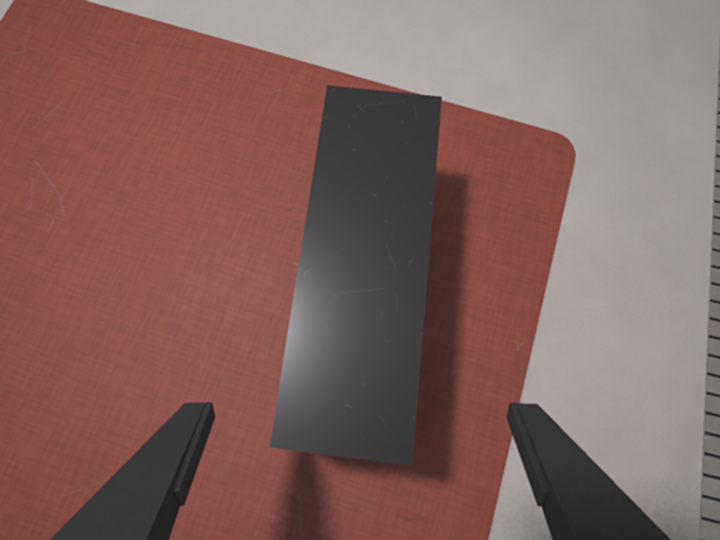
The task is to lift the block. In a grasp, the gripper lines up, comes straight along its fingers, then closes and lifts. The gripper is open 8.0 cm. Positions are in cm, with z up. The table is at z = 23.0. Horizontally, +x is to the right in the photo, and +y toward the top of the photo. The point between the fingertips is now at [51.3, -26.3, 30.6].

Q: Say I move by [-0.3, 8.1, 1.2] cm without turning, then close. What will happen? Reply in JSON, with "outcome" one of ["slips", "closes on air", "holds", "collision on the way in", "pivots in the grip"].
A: {"outcome": "closes on air"}

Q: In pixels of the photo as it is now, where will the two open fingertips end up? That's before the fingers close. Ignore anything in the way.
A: [215, 124] and [486, 124]

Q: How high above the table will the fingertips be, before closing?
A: 8.8 cm
